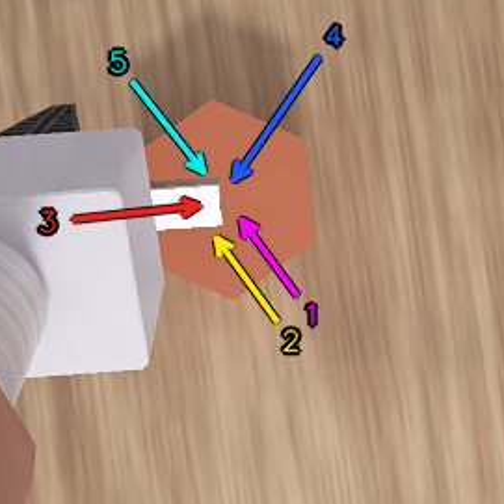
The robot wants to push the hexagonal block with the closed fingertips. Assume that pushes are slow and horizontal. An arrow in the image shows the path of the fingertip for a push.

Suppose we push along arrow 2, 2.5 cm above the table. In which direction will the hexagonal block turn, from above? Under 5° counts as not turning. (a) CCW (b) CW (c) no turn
b
